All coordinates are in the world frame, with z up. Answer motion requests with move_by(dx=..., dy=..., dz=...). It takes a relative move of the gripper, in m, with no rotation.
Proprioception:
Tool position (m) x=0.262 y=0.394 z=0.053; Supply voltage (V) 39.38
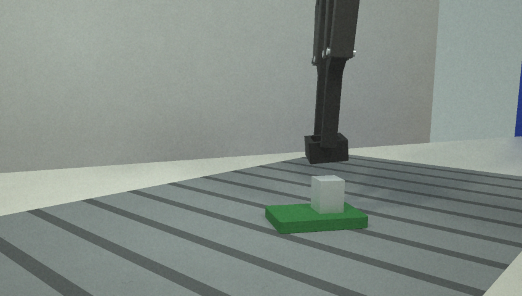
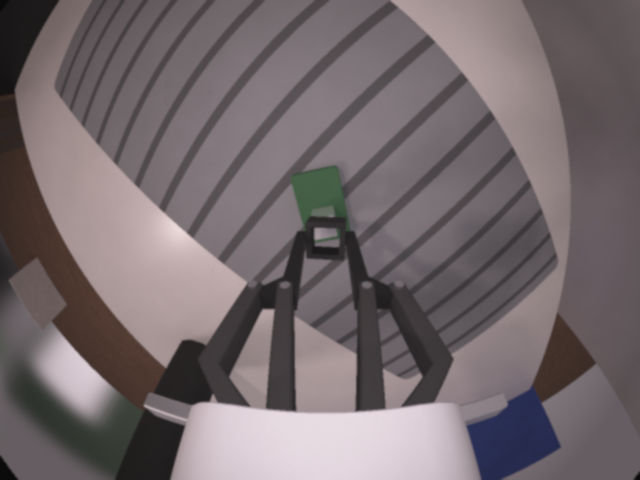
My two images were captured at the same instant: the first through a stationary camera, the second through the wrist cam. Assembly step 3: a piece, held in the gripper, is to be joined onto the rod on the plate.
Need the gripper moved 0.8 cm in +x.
move_by(dx=0.008, dy=0.000, dz=0.000)
